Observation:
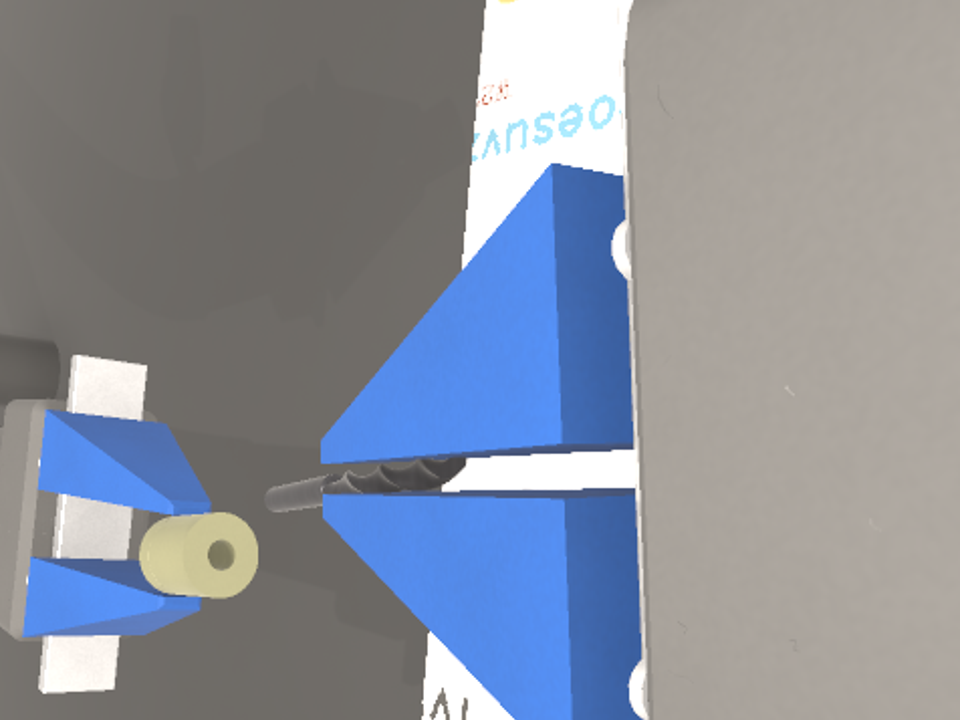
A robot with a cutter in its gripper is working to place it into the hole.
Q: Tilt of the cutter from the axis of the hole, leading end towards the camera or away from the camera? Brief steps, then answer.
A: If it were straight, the cutter would be seen about 31° from end-on
It's seen about 19° from end-on
Its back end leans 31 - 19 = 12° towards the camera, so its leading end points away from the camera
Final answer: Away
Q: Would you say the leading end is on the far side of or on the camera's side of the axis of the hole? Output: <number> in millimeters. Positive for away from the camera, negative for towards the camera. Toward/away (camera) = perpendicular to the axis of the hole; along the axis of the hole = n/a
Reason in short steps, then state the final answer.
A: Leading end at [275, 499], hole at [221, 555]
Gap along the axis ≈ 27.9 mm
Pushed straight in, it lands at [210, 506]
Its miss has a component of 9.2 px towards the camera
Scale that way ≈ 4.04 px/mm
Offset = 9.2 / 4.04 = 2.3 mm
Final answer: -2.3
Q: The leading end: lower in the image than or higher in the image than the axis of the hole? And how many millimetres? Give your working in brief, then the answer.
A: Leading end at [275, 499], hole at [221, 555]
Gap along the axis ≈ 27.9 mm
Pushed straight in, it lands at [210, 506]
Its miss has a component of 49.0 px up in the image
Scale that way ≈ 4.54 px/mm
Offset = 49.0 / 4.54 = 10.8 mm
Final answer: Higher, 10.8 mm
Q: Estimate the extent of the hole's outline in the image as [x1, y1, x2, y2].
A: [207, 539, 235, 570]
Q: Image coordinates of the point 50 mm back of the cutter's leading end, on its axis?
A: [386, 479]
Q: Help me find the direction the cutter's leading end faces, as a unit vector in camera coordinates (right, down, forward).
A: [-0.35, 0.09, 0.93]
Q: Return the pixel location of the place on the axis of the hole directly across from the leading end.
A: [288, 554]
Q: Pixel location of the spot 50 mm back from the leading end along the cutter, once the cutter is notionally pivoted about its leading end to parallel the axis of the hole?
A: [449, 482]
